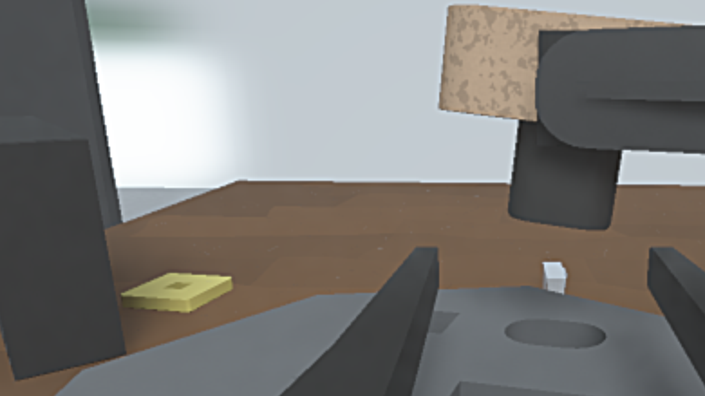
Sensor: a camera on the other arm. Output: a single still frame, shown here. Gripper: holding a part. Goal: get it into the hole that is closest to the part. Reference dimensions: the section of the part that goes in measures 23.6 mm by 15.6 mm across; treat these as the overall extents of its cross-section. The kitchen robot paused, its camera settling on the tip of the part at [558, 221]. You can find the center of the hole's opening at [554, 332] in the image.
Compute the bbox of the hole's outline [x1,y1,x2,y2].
[504, 319, 605, 348]
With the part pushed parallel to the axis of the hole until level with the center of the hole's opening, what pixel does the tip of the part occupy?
[554, 342]
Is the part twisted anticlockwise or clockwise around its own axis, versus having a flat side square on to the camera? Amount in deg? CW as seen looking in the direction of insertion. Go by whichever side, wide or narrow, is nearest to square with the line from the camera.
clockwise, 6°
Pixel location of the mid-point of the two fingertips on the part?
[547, 87]
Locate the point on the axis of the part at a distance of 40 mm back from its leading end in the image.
[584, 35]
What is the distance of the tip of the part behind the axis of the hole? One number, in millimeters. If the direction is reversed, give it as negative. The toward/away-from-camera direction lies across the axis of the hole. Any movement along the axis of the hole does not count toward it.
-6.1
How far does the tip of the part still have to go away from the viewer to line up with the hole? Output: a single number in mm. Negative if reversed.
6.1
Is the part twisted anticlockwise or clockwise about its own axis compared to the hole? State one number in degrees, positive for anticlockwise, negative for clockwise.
2
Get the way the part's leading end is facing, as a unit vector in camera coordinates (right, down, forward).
[-0.12, 0.97, 0.22]
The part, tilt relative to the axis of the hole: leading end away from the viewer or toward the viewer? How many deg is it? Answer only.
toward, 5°
